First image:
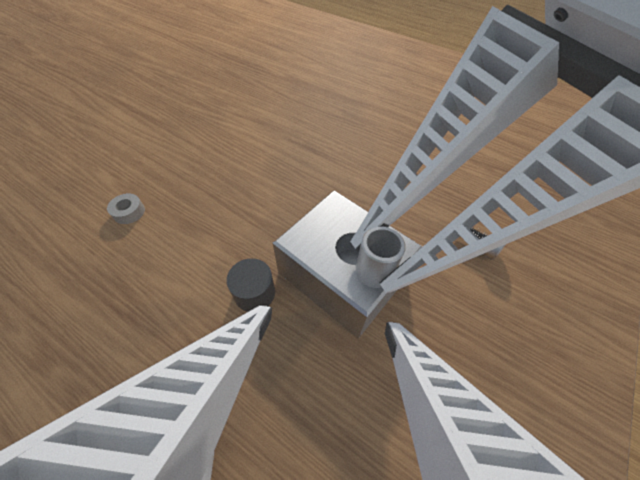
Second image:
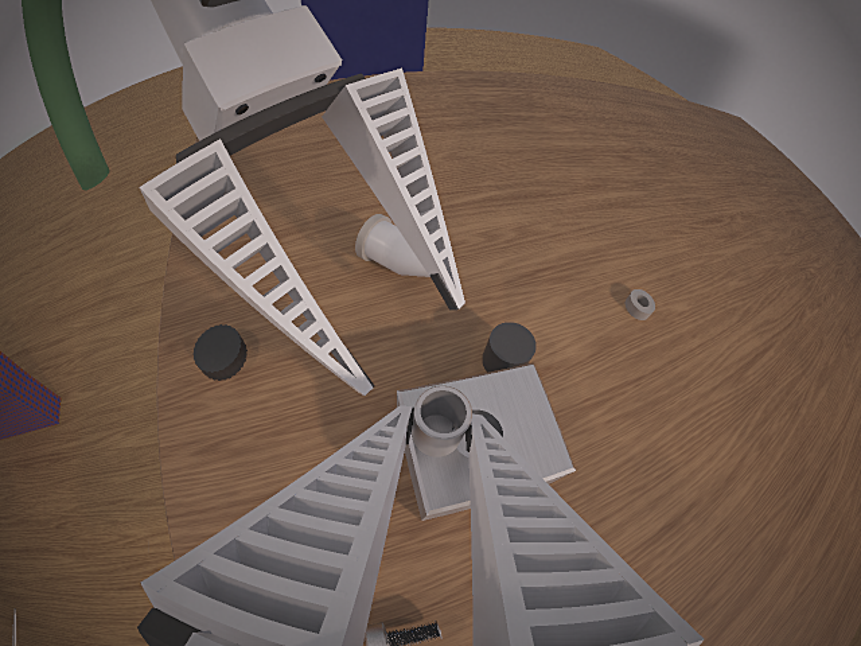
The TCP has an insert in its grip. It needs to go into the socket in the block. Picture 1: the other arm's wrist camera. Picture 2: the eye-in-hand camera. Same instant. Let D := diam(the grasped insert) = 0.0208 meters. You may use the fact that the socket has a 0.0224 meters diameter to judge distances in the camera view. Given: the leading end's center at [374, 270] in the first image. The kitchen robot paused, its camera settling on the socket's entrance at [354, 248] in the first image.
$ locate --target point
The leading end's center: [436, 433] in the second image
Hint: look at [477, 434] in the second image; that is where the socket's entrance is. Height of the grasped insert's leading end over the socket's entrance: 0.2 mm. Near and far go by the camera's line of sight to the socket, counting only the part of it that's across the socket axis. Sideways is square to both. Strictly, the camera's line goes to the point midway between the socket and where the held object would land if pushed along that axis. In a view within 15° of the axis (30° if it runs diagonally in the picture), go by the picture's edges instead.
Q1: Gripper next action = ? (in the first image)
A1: Shift the insert 14 mm left and 11 mm farther from the camera. Then slide it straight in.
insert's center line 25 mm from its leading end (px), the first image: [383, 245]
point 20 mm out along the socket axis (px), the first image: [359, 227]
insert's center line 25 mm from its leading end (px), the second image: [443, 412]
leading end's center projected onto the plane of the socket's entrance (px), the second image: [436, 433]
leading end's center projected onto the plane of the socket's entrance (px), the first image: [374, 270]
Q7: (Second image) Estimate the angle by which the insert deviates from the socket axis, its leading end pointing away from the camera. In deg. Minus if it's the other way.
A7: 0
